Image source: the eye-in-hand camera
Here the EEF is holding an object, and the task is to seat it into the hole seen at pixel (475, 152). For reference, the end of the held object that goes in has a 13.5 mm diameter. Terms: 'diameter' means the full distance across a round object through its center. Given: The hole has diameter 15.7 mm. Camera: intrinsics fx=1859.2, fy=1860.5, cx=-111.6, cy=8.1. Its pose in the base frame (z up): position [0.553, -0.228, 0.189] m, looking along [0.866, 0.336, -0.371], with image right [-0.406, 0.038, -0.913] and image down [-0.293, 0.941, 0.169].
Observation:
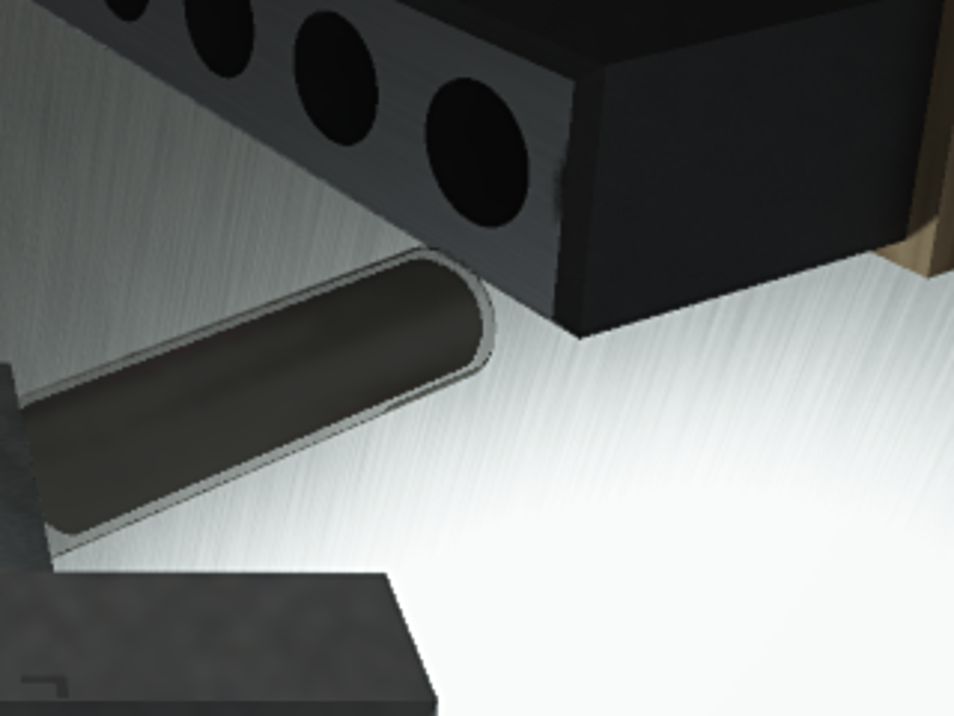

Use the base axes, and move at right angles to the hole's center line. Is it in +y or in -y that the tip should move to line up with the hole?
-y
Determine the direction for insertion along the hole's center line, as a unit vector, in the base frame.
[0.00, 0.00, -1.00]
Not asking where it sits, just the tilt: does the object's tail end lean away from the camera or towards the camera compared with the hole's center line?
towards
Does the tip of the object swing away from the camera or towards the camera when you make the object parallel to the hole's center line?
towards
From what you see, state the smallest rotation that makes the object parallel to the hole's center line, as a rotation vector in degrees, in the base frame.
[-2, 10, 0]
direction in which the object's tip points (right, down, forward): [0.83, -0.18, 0.53]
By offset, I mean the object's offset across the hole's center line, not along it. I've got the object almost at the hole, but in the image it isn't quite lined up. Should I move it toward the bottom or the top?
top
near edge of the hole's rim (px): [523, 137]
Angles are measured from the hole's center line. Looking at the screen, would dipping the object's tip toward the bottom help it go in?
Yes
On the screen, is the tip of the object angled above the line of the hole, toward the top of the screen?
Yes
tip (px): [445, 310]
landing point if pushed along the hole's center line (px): [515, 290]
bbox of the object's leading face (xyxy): [398, 250, 495, 369]
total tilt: 10 degrees
